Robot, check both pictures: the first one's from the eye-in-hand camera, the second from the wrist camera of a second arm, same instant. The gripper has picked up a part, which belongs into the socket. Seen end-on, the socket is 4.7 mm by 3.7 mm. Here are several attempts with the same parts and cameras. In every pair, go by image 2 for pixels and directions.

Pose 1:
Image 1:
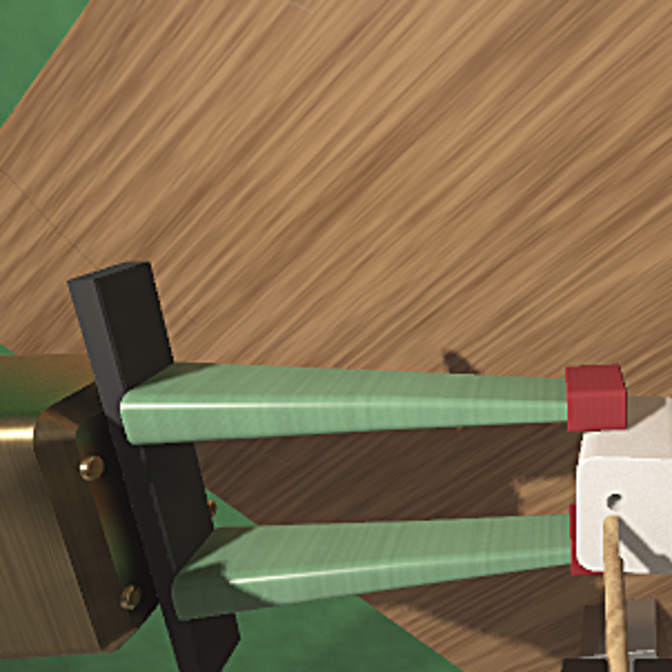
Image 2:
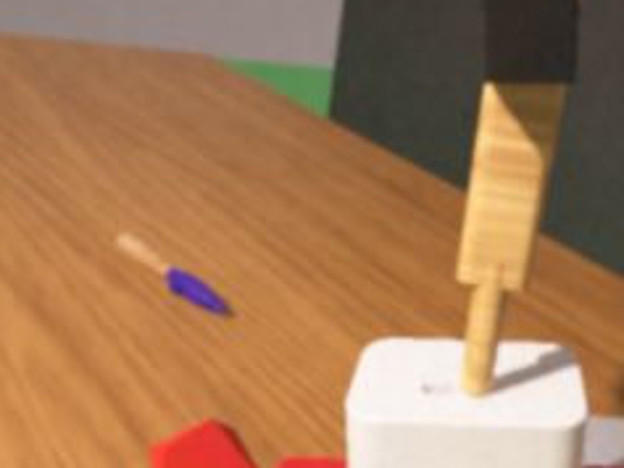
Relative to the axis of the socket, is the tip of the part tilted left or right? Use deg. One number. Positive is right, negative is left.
-7
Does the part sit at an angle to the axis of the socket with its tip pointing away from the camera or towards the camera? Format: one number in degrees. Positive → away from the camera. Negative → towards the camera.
-4
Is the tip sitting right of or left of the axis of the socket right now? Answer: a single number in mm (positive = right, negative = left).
4.9
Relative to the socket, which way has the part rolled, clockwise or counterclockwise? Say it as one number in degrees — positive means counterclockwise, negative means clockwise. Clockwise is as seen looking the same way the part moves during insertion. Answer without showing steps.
2
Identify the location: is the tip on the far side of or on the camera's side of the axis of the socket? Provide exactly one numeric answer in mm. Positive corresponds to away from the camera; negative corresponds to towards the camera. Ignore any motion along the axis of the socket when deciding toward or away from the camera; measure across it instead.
-0.9
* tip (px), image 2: (475, 388)
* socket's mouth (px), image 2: (438, 388)
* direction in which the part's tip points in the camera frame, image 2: [-0.14, 0.91, 0.39]

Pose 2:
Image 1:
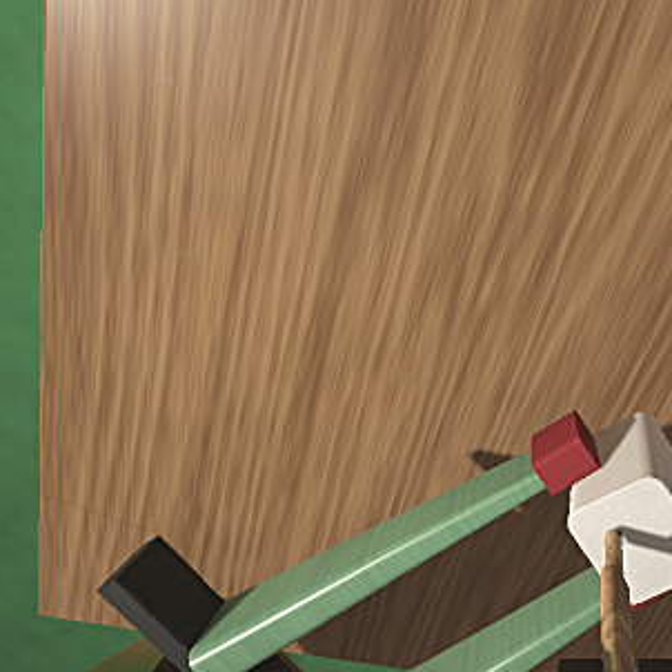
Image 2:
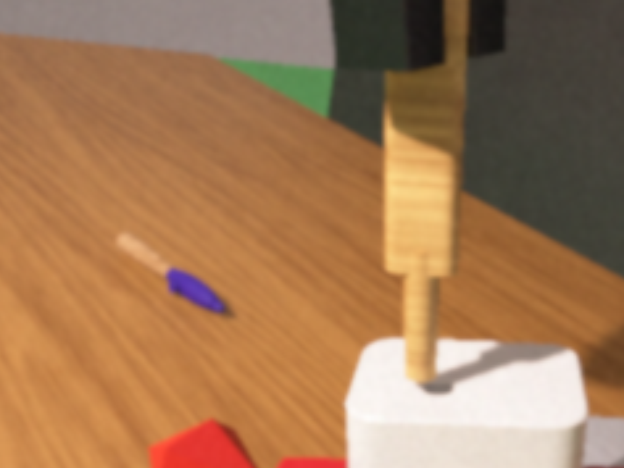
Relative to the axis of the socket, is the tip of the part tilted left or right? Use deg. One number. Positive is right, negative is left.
-1
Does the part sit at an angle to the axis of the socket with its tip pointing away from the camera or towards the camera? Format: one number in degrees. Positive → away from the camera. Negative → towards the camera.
0
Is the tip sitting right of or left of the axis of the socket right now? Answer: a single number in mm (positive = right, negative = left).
-2.4
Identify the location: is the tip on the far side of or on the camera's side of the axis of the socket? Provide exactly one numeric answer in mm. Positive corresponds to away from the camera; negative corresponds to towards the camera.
0.1
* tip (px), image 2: (420, 375)
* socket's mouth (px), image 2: (438, 388)
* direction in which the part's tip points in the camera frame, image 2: [-0.03, 0.89, 0.45]

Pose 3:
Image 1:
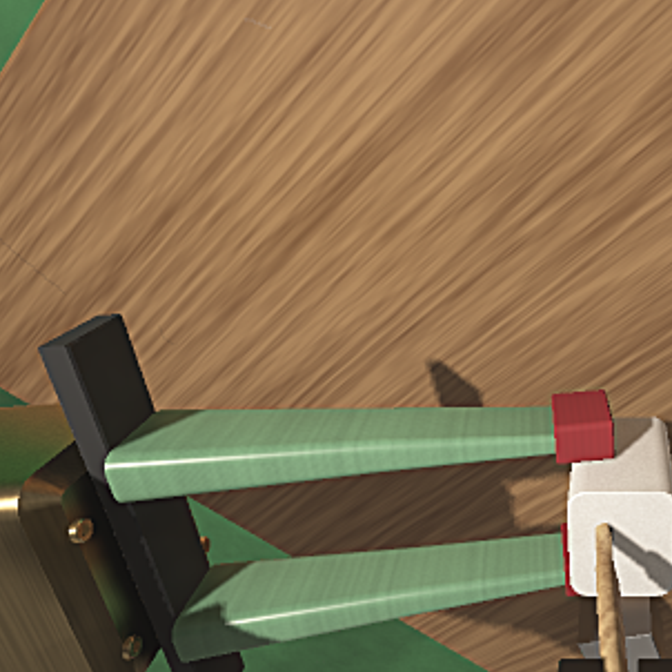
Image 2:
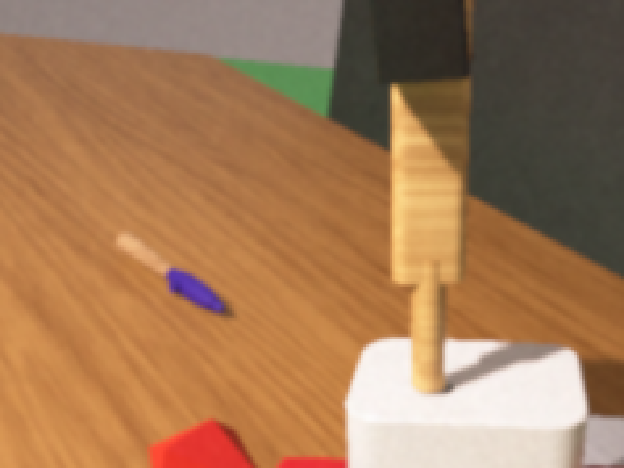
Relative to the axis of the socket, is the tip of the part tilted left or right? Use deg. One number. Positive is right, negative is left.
0
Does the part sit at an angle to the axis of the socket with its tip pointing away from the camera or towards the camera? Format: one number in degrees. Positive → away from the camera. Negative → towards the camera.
-4
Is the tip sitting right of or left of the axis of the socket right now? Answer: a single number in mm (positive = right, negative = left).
-1.3
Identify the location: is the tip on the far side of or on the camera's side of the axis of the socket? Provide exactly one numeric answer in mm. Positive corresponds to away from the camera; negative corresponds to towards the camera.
-0.6
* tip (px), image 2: (428, 386)
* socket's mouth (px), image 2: (438, 388)
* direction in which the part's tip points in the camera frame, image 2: [-0.02, 0.92, 0.39]

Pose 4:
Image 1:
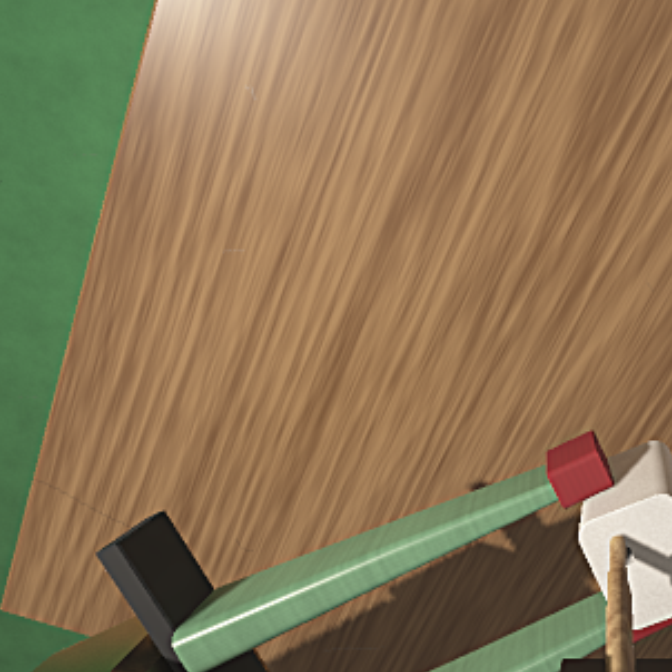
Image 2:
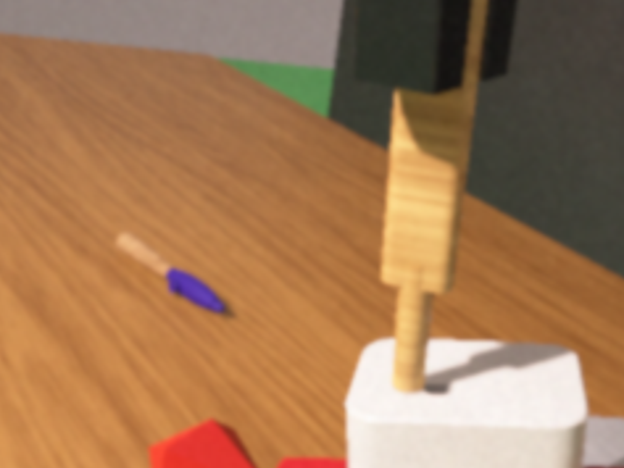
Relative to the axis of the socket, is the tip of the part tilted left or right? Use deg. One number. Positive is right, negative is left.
-5
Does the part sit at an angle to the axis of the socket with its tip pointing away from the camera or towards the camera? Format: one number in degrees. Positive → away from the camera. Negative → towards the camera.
2
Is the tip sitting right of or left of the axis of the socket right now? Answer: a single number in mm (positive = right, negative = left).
-4.1
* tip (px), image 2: (407, 385)
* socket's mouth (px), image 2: (438, 388)
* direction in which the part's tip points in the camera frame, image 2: [-0.11, 0.87, 0.48]

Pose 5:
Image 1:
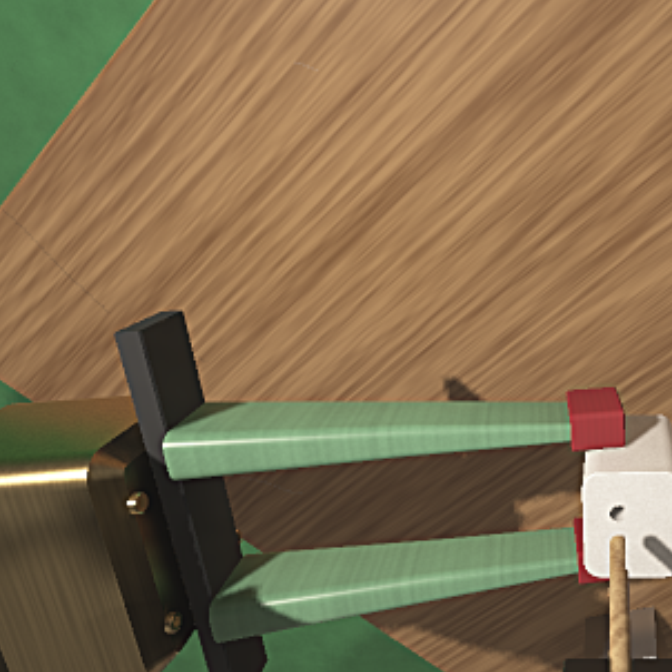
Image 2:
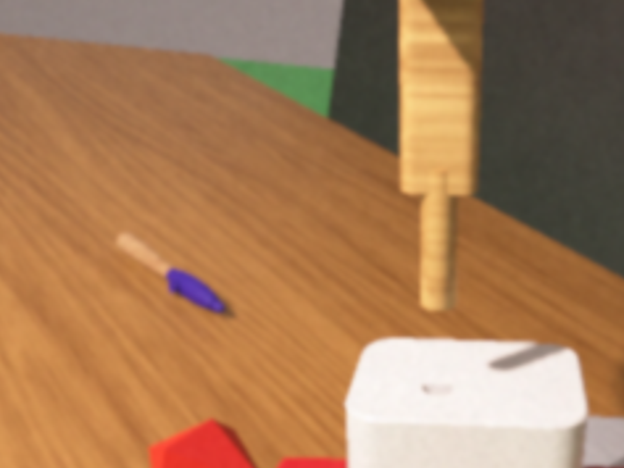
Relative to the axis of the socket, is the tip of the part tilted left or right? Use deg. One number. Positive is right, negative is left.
0
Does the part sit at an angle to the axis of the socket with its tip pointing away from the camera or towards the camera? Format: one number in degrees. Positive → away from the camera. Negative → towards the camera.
0
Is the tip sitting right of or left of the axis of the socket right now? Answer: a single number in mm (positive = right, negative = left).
0.0
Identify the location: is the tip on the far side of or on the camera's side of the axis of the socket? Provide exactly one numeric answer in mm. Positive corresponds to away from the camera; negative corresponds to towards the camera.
0.0
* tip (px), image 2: (438, 304)
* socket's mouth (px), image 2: (438, 388)
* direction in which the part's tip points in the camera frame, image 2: [-0.02, 0.89, 0.45]

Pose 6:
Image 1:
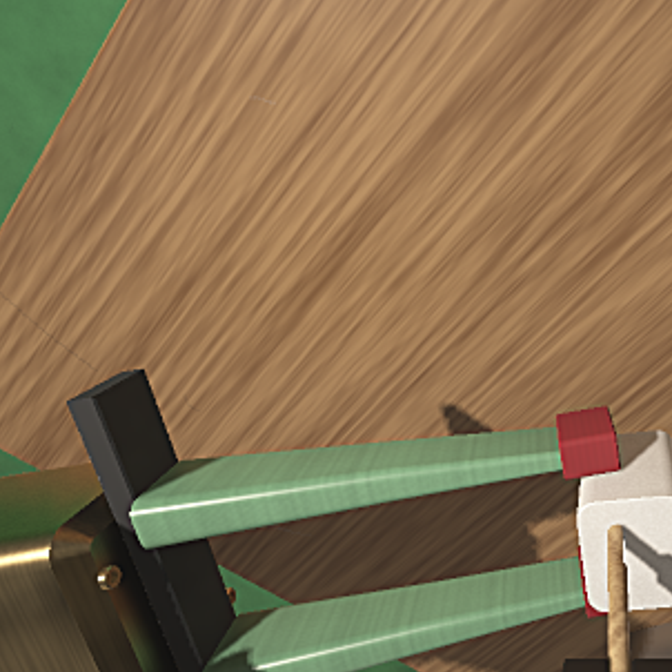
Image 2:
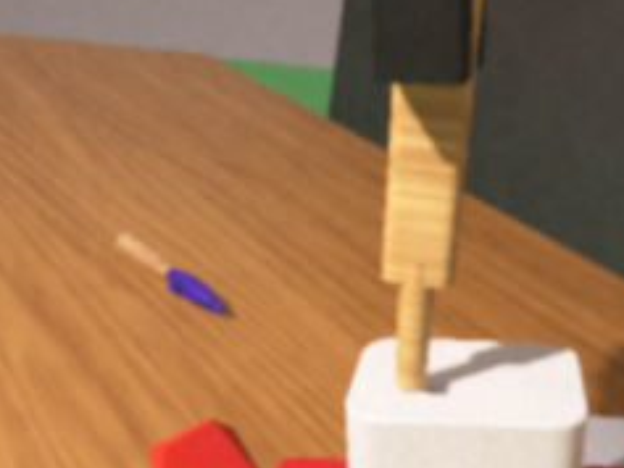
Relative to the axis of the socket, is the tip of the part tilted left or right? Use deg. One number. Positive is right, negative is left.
-4
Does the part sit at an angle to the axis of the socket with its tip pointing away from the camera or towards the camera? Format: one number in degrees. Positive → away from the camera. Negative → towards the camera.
0
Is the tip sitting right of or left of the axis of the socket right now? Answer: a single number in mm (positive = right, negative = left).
-3.8
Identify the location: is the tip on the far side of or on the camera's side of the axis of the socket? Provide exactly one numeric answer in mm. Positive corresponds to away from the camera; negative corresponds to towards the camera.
0.1
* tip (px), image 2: (410, 384)
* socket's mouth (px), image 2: (438, 388)
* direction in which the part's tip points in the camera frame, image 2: [-0.09, 0.89, 0.45]
